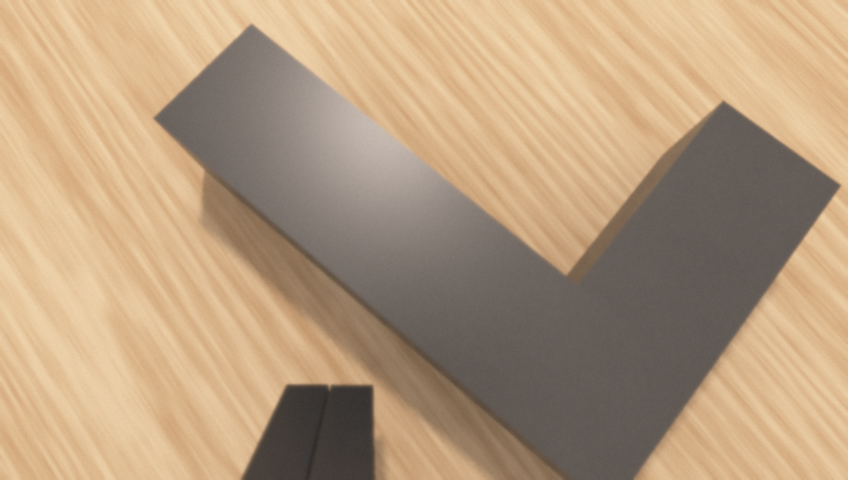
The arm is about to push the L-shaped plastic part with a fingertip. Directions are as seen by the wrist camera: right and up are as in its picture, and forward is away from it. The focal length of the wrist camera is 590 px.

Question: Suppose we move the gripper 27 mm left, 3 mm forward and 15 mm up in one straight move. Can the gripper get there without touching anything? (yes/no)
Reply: yes

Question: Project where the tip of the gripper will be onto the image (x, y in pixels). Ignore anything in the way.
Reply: (166, 332)

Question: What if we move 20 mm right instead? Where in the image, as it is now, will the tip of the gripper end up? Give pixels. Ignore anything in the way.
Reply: (458, 435)

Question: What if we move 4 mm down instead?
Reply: (332, 461)
